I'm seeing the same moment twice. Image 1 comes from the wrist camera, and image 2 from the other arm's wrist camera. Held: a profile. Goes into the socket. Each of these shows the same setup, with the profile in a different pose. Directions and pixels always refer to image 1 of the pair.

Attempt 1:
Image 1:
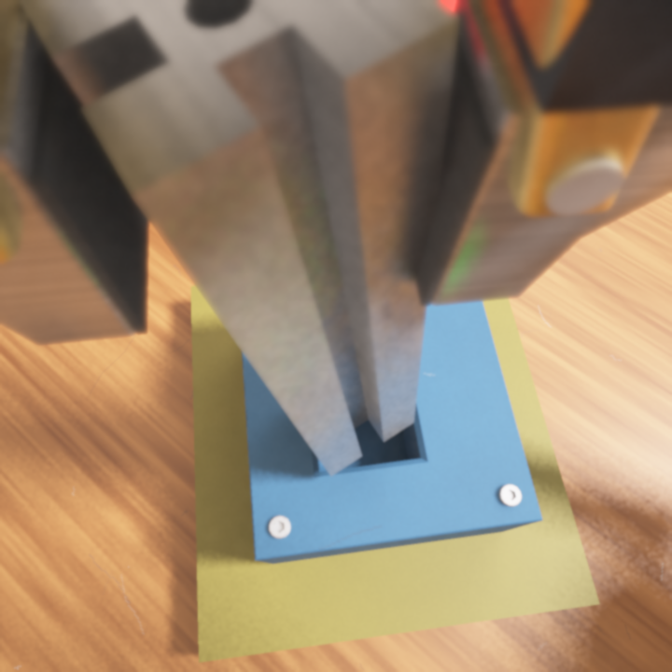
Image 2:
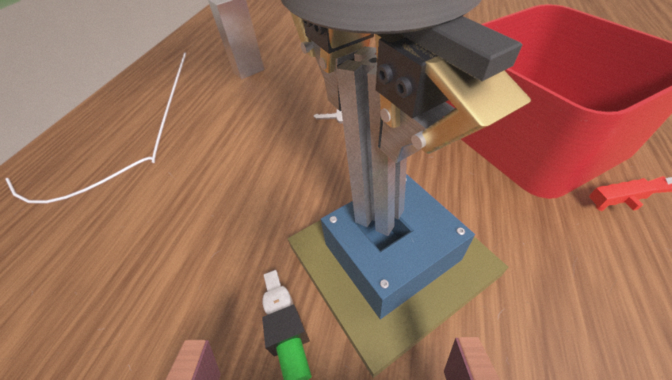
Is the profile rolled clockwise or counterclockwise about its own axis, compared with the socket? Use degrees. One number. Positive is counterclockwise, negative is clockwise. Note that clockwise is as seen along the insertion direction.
25
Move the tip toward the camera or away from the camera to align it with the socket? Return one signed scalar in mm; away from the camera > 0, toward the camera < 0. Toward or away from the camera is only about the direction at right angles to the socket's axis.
0.7
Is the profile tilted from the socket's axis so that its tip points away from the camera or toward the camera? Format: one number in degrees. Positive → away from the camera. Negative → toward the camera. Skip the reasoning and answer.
1
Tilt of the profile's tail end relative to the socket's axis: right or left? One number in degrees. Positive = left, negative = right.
5
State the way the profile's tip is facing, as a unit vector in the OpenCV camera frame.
[0.11, 0.40, 0.91]

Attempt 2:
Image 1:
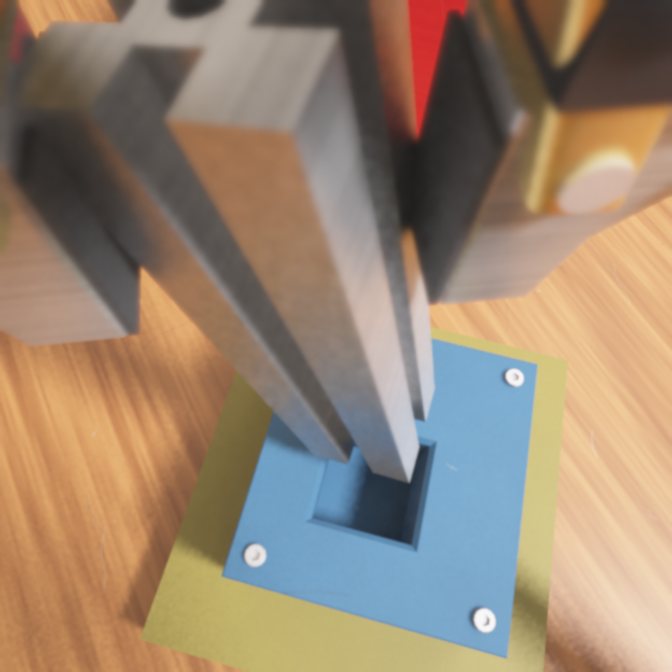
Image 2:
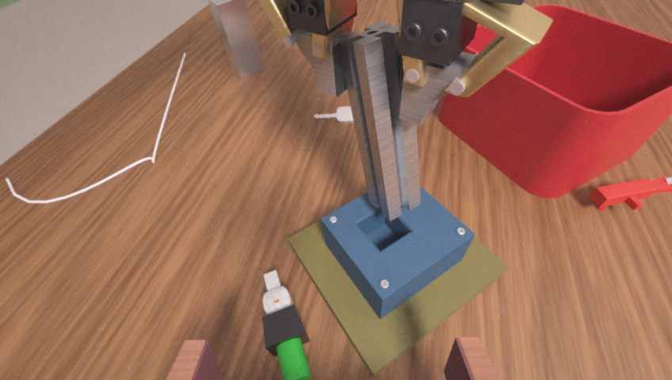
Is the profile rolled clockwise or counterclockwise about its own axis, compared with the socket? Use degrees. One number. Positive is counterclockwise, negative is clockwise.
-4
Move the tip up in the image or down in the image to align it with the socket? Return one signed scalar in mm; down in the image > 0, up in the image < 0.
9.8
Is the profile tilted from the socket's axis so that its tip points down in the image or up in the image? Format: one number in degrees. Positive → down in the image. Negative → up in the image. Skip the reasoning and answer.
2
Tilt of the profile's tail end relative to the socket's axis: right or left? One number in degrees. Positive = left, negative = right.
13
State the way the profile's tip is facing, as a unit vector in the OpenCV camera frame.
[0.19, 0.43, 0.88]

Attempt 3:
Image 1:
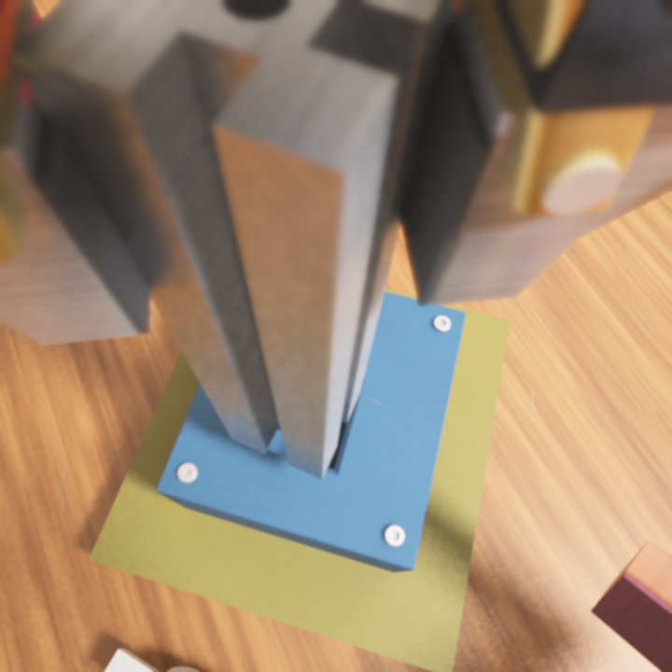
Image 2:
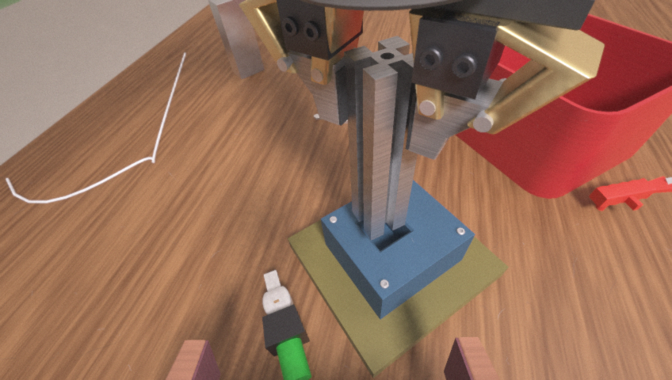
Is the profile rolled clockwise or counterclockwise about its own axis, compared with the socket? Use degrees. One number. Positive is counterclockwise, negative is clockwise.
-8
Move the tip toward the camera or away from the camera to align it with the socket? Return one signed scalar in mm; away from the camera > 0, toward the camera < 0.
4.9
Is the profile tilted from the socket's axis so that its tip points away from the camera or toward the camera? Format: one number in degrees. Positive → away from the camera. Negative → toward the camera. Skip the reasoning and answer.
0
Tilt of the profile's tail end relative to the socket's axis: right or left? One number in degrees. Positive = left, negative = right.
0
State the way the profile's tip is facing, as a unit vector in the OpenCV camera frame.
[-0.03, 0.41, 0.91]
